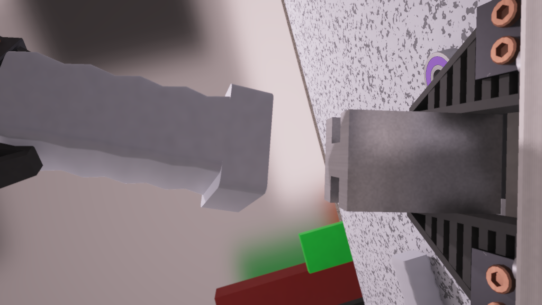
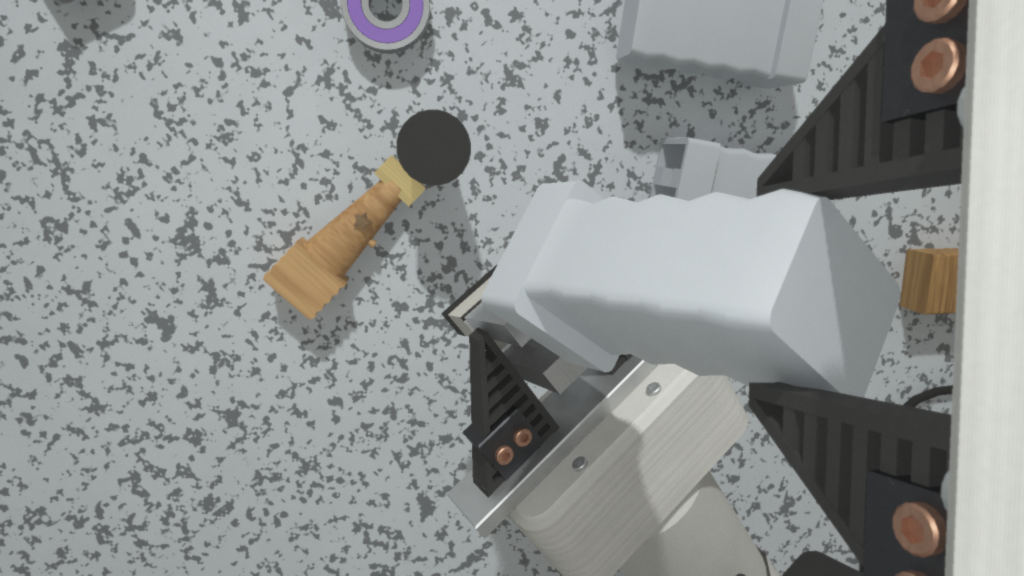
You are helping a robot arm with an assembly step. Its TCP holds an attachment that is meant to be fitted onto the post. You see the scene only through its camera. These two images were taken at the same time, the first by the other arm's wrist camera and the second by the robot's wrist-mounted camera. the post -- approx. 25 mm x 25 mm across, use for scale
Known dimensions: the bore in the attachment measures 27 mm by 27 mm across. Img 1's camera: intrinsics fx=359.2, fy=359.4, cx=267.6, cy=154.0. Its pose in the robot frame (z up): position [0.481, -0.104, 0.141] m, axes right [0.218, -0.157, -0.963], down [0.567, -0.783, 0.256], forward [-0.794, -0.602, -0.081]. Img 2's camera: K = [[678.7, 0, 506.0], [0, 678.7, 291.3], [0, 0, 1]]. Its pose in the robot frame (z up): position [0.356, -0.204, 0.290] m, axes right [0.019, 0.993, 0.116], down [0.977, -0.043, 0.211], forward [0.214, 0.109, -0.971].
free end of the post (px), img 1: (335,159)
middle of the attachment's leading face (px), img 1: (254,156)
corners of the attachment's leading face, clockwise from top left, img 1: (274,90), (267,193), (237,213), (245,130)
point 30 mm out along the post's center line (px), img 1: (227,157)
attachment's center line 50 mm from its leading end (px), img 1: (88,125)
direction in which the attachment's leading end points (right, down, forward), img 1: [0.94, 0.18, 0.28]
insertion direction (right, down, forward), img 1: [1.00, 0.03, 0.06]
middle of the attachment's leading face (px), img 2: (557,275)
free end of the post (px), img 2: (565,329)
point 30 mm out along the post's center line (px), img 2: (618,338)
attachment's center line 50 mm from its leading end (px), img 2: (734,294)
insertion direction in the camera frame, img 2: [-0.32, -0.02, 0.95]
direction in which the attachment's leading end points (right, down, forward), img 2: [-0.55, -0.09, 0.83]
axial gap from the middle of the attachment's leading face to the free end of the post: 22 mm
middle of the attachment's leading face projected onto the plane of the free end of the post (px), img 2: (524,276)
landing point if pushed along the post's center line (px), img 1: (321,158)

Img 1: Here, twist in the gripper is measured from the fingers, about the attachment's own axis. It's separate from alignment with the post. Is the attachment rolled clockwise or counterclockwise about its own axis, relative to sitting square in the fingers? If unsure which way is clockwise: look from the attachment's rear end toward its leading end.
clockwise

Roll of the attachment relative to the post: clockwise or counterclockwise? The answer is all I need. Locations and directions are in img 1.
counterclockwise

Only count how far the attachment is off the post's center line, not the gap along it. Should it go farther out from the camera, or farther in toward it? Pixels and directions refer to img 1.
Farther in toward the camera, 19 mm.

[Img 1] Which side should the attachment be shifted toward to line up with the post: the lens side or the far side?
the lens side

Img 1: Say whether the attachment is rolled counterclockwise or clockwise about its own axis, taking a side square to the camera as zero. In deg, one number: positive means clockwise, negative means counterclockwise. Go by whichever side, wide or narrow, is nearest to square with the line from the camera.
-21

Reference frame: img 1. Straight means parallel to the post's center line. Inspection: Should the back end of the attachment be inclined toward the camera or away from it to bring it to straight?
The back end should be inclined 13° away from the camera.

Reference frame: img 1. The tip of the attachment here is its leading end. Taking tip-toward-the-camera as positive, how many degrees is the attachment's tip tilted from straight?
-13 degrees

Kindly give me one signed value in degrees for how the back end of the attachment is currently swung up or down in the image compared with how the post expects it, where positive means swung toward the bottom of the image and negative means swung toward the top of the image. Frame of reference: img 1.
-9°

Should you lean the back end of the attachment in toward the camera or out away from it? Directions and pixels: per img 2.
toward

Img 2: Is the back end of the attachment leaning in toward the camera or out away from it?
away
